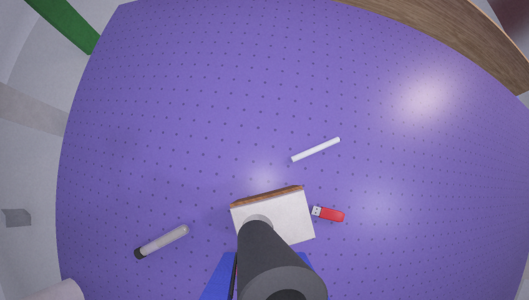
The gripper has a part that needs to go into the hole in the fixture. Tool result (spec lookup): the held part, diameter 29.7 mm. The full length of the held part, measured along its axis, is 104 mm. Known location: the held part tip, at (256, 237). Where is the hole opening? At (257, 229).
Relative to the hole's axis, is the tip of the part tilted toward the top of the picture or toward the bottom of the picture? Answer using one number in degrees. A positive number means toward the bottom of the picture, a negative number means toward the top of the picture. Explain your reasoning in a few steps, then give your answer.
Tip at (256, 237)
50 mm back along its center line: (263, 257)
If it were straight, that would be at (252, 261)
The difference has a component of 3.2 px toward the top of the picture
At about 1.61 px/mm, that's 3.2 / 1.61 = 2.0 mm
Its tail end leans asin(2.0 / 50) = 2° that way, so its tip points toward the bottom of the picture
=> +2
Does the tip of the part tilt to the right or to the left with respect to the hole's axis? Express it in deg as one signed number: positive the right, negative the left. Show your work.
Tip at (256, 237)
50 mm back along its center line: (263, 257)
If it were straight, that would be at (252, 261)
The difference has a component of 11.3 px to the right
At about 1.81 px/mm, that's 11.3 / 1.81 = 6.2 mm
Its tail end leans asin(6.2 / 50) = 7° that way, so its tip points to the left
=> -7
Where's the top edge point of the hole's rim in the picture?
(257, 214)
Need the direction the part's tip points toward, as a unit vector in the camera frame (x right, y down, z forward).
[-0.12, 0.20, 0.97]
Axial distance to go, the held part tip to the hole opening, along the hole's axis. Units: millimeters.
Hard to tell when looking along the axis: probably 22 to 42 mm. A side view would help.
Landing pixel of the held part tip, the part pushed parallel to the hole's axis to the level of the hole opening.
(257, 229)
